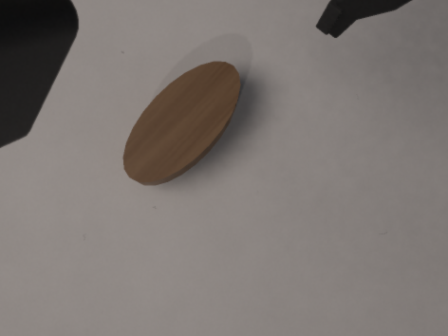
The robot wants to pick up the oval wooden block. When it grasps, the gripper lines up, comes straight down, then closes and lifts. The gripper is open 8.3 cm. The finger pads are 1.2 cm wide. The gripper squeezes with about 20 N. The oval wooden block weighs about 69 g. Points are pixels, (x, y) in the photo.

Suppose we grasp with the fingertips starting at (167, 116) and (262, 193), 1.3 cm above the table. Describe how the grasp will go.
A finger hits the oval wooden block on the way in.
